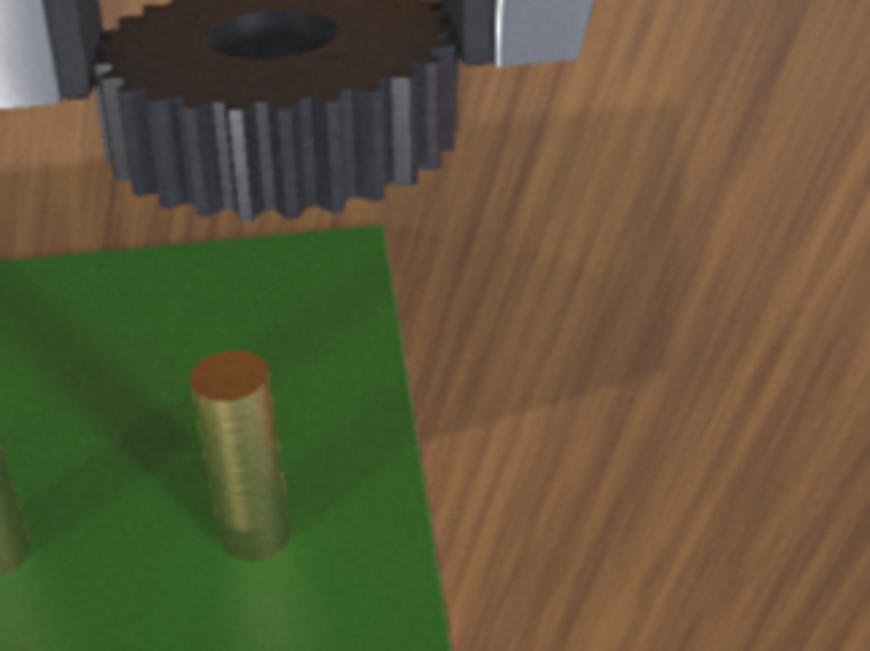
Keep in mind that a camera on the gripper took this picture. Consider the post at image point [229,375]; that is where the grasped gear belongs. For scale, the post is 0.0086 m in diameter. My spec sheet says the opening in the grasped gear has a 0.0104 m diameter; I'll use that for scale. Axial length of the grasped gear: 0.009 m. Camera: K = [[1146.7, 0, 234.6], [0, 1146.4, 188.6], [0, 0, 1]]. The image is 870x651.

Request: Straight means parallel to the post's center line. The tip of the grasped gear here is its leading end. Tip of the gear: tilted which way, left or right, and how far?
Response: 2° to the left
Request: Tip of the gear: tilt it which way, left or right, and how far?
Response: 2° to the right
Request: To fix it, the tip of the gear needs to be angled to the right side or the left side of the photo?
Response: It needs to be angled to the right side.
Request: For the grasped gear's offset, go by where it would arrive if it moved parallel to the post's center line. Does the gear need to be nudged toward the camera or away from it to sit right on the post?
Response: Away from it
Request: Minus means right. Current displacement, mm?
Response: -8 mm
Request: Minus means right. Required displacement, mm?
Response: 8 mm
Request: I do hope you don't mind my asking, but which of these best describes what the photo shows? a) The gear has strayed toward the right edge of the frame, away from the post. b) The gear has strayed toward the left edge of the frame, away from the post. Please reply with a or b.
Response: a
